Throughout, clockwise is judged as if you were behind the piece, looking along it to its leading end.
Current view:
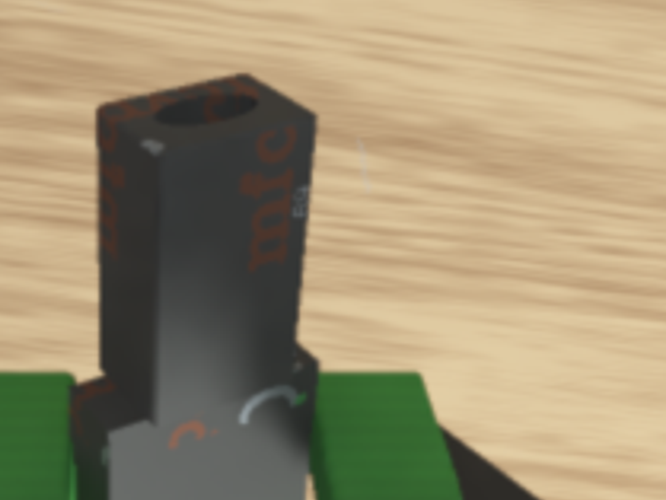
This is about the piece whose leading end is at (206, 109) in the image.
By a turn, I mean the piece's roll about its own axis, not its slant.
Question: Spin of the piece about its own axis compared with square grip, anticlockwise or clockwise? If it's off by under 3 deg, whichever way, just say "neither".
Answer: clockwise
